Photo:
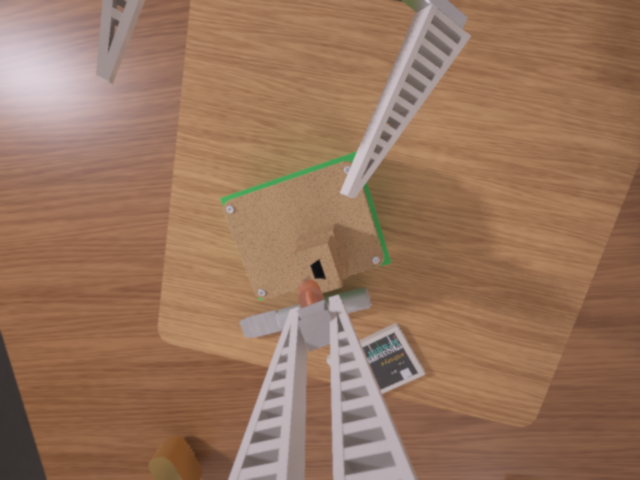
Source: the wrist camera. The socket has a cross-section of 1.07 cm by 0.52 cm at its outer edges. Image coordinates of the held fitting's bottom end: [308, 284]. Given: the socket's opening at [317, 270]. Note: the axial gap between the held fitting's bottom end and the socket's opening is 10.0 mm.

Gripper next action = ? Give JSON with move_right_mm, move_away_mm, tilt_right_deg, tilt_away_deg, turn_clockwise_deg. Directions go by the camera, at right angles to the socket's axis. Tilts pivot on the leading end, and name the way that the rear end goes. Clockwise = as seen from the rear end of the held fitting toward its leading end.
{"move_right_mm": 1.7, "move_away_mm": -5.2, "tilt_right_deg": -9, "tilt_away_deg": 7, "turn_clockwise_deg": 2}
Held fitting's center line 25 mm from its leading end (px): [312, 301]
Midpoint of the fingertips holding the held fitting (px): [318, 309]
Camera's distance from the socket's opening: 19.2 cm
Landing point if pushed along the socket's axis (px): [311, 278]
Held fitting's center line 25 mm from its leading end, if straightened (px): [301, 304]
